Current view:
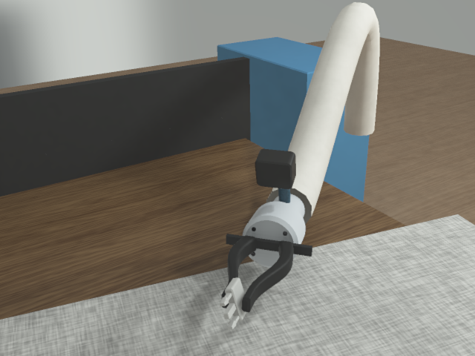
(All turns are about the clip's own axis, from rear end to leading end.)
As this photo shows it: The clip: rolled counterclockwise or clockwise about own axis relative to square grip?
counterclockwise
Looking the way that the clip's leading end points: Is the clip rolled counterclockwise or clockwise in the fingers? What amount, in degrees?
clockwise, 17.6°
